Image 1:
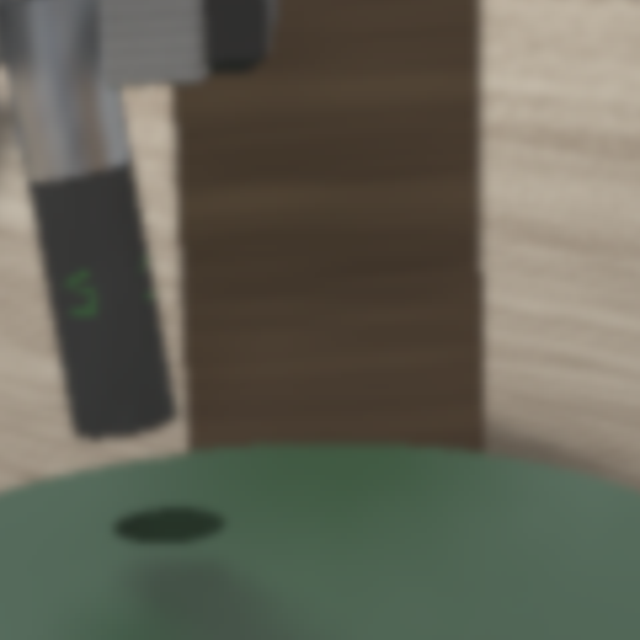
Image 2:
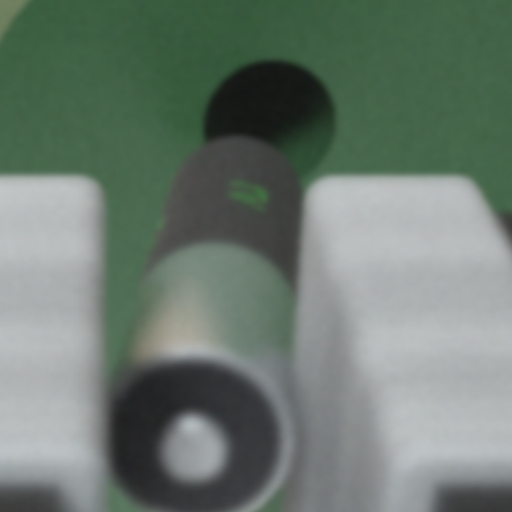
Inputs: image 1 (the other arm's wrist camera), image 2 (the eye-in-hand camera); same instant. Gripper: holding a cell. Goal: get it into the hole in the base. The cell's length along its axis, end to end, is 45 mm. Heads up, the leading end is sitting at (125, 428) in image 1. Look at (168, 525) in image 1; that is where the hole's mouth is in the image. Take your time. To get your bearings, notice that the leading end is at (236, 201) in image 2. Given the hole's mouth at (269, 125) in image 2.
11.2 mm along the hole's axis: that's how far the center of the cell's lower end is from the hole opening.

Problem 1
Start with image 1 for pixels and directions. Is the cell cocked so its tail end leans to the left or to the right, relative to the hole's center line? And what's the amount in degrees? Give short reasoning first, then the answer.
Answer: Leading end at (125, 428)
30 mm back along its center line: (72, 131)
If it were straight, that would be at (110, 130)
The difference has a component of 38.3 px to the left
At about 10.61 px/mm, that's 38.3 / 10.61 = 3.6 mm
Its tail end leans asin(3.6 / 30) = 7° that way, so its leading end points to the right
So: left, 7 degrees

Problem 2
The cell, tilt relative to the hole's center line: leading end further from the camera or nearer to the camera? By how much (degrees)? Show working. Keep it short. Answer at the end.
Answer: If it were straight, the cell would be seen about 72° from end-on
It's seen about 78° from end-on
Its tail end leans 78 - 72 = 6° further from the camera, so its leading end points nearer to the camera
So: nearer, 6 degrees

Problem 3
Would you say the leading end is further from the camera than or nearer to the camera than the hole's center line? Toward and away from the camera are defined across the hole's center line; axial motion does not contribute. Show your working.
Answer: Image 1: leading end at (125, 428), hole at (168, 525)
Image 2: leading end at (236, 201), hole at (269, 125)
Let g be the gap along the axis, d the offset away from image 1's camera, and s the offset to the right in image 1
s ≈ -3.7 mm
In image 1 it looks 9.9 mm out along the axis: 0.94 g + 0.34 d = 9.9
In image 2 it looks 4.8 mm out along the axis: 0.34 g - 0.92 d + 0.21 s = 4.8
Solving: g = 11.2 mm, d = -1.9 mm
So: nearer
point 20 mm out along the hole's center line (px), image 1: (159, 335)
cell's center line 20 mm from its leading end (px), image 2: (221, 288)
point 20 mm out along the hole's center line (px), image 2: (295, 216)
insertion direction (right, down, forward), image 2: [0.00, -0.51, 0.86]
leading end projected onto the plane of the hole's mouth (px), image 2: (226, 152)
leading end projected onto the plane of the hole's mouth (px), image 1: (131, 534)
